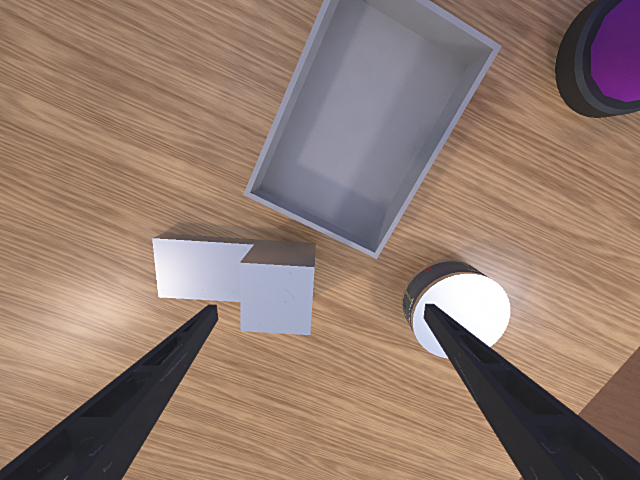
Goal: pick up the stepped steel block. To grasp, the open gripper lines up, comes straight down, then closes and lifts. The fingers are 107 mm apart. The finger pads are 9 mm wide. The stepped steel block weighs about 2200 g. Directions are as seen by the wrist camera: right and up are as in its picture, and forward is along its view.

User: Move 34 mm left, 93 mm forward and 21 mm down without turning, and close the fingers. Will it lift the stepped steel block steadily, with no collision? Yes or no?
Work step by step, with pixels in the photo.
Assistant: Open fingertips: [219, 307] and [343, 306]
Their height above the table: 37 mm
Way in: clear.
The fingers overlap it by 24 mm from their tips.
Width at the pads: 55 mm
Once gripped, the pads press on it head-on.
Weight: about 2200 g
Center of mass: [257, 278], 30 mm horizontally from the middle of where it's gripped
That's more twist than the pads can resist.
Answer: No

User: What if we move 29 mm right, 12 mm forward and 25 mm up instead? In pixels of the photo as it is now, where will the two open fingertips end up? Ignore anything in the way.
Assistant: [276, 261] and [466, 260]

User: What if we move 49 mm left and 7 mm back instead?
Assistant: [112, 315] and [329, 314]
